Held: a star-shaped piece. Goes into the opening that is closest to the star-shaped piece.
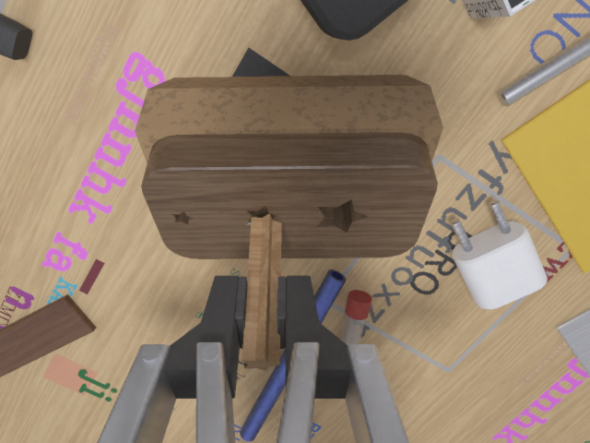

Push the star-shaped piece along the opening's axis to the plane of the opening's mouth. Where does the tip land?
(265, 218)

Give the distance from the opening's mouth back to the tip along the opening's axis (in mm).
1.9 mm

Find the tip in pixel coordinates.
(265, 223)

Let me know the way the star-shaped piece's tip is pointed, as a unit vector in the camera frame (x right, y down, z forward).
[0.00, -0.79, 0.61]

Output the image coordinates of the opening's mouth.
(261, 217)

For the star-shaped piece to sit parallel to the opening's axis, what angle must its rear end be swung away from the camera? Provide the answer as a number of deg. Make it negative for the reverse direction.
0

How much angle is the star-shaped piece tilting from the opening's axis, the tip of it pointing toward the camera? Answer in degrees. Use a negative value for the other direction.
0

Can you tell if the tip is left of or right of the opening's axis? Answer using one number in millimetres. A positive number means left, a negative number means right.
-1.5

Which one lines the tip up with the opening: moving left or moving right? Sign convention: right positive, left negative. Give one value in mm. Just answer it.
-1.5

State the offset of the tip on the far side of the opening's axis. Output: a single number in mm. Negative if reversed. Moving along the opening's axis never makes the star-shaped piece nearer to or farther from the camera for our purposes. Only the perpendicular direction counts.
0.5

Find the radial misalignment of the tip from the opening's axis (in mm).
1.6 mm
